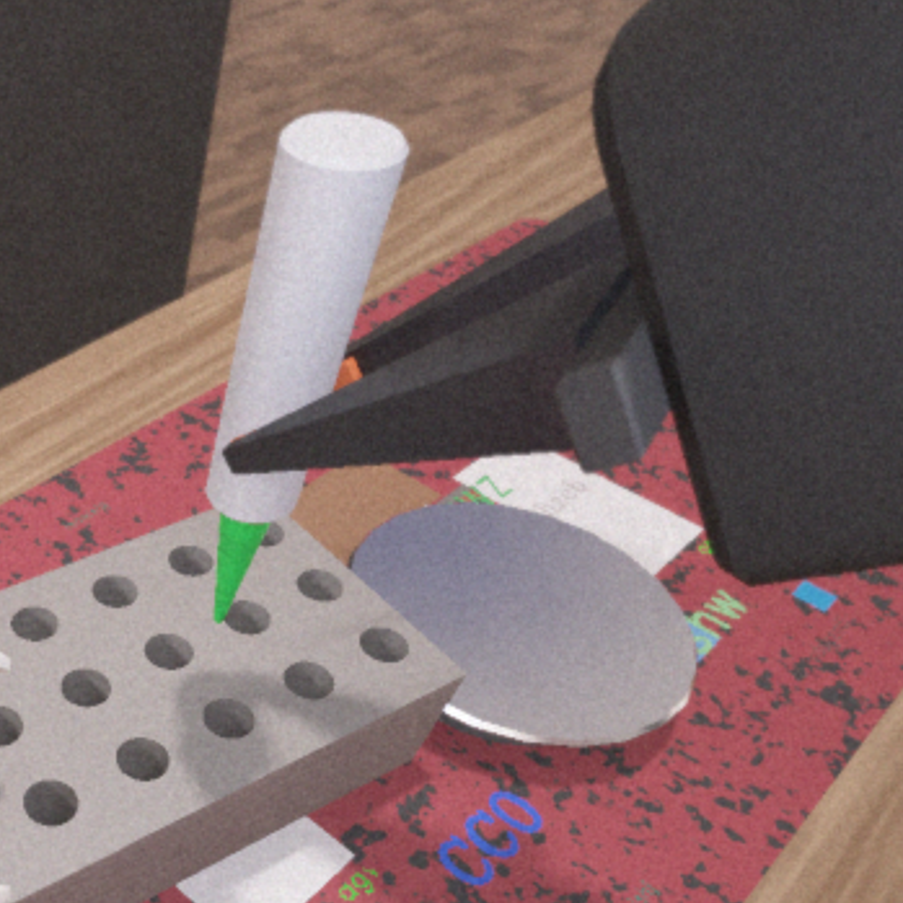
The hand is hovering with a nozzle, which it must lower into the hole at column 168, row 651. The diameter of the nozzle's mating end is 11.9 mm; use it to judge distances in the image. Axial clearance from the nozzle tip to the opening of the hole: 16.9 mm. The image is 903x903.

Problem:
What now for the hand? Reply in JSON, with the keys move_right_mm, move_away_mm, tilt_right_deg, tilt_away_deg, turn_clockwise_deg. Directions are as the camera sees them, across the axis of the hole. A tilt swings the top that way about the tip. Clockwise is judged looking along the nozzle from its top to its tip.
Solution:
{"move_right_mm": -9.8, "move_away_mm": 2.9, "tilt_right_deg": 1, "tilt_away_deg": 1, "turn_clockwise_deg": 0}
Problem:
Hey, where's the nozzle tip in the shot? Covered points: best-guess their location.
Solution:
x=218, y=619
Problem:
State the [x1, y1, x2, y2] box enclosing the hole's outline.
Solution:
[144, 633, 193, 669]
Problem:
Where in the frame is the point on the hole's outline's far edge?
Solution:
x=173, y=634
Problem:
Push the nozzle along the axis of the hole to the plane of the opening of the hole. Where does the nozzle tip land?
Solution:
x=205, y=667
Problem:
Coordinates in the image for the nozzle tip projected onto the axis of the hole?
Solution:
x=179, y=602
